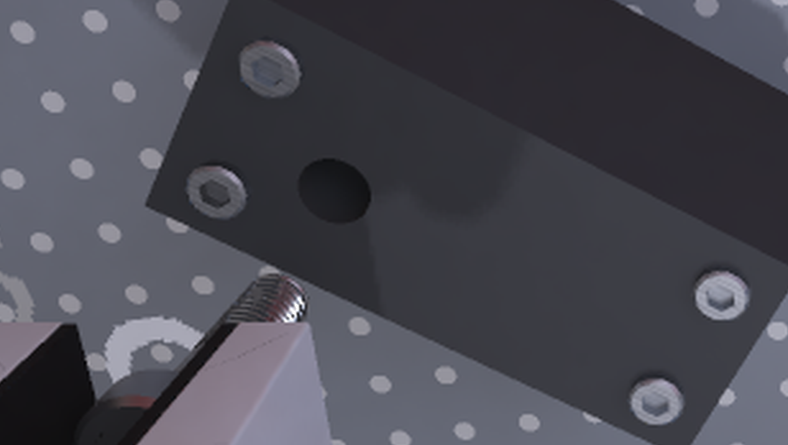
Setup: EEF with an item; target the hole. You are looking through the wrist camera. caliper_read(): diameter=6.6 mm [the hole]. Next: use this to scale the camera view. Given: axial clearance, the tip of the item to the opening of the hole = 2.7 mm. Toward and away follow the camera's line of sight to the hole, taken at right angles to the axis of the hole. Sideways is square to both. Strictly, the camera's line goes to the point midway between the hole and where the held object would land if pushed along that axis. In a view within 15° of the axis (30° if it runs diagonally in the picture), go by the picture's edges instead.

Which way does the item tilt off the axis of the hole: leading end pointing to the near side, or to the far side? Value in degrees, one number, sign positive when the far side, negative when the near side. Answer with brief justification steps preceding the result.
Leading end at (279, 300)
10 mm back along its center line: (236, 352)
If it were straight, that would be at (237, 356)
The difference has a component of 1.9 px to the near side
At about 9.41 px/mm, that's 1.9 / 9.41 = 0.2 mm
Its back end leans asin(0.2 / 10) = 1° that way, so its leading end points to the far side
Answer: 1
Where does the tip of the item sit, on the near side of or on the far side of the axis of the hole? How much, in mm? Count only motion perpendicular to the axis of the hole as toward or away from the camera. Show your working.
Leading end at (279, 300), hole at (334, 191)
Gap along the axis ≈ 2.7 mm
Pushed straight in, it lands at (289, 286)
Its miss has a component of 104.7 px to the far side
Scale that way ≈ 9.13 px/mm
Offset = 104.7 / 9.13 = 11.5 mm
Answer: 11.5 mm to the far side
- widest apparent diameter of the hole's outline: 75 px
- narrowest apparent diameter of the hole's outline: 61 px
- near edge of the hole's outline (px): (353, 166)
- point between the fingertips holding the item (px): (178, 438)
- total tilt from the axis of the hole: 2°
